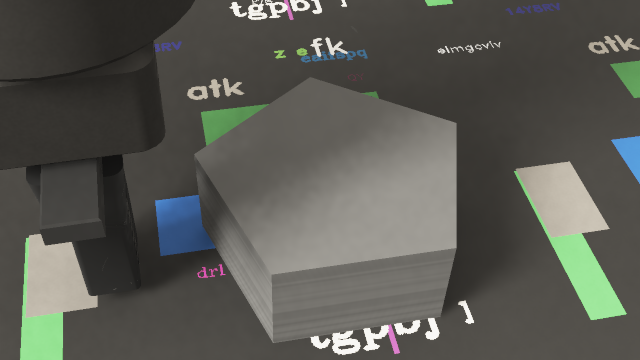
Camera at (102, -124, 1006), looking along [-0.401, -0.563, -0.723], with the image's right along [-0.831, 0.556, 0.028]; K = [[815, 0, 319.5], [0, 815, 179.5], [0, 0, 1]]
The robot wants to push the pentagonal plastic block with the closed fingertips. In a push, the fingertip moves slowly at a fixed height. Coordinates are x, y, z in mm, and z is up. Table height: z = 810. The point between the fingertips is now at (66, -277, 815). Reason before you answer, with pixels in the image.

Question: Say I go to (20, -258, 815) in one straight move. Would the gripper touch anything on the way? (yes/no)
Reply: Path of the gripper's tip: (113, 262) to (280, 238)
Height above the table: 5 mm to 5 mm
After 20 mm, a finger hits the pentagonal plastic block at (196, 158).
Answer: yes
